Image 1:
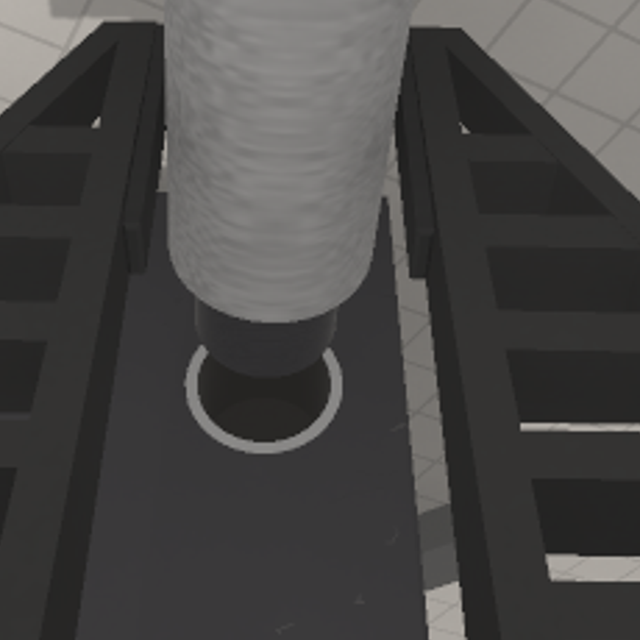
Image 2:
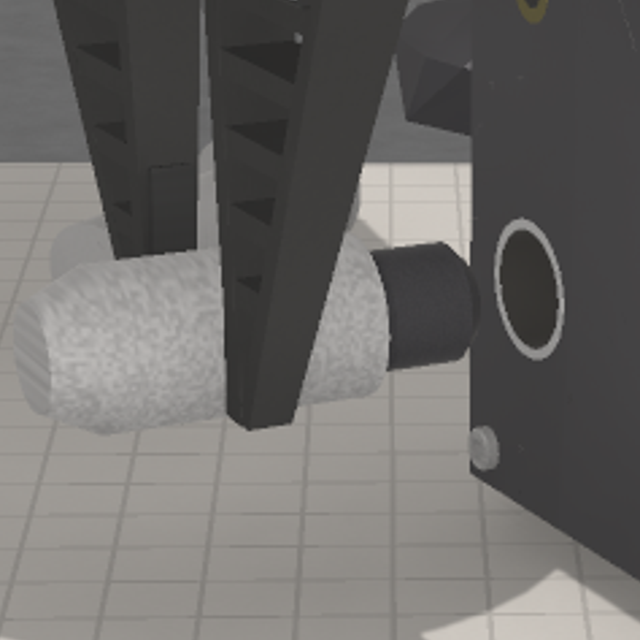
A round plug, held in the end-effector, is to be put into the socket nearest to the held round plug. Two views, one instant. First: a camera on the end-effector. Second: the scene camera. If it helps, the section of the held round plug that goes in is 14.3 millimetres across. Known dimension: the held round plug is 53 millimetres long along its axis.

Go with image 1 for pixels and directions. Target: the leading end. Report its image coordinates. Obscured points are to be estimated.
(264, 330)
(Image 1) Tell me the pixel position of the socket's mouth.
(264, 381)
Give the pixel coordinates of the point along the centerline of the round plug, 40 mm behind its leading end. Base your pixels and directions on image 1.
(286, 19)
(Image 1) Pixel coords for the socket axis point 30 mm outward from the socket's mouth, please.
(265, 187)
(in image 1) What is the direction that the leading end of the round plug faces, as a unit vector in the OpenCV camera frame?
[-0.05, 0.78, 0.63]
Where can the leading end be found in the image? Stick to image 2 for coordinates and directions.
(462, 299)
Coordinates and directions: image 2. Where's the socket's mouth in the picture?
(528, 289)
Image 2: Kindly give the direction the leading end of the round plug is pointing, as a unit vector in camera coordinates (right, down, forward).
[0.86, -0.15, 0.48]
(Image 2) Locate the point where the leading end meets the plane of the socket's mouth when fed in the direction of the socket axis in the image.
(528, 289)
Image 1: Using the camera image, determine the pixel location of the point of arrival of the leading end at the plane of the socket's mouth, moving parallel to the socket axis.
(264, 381)
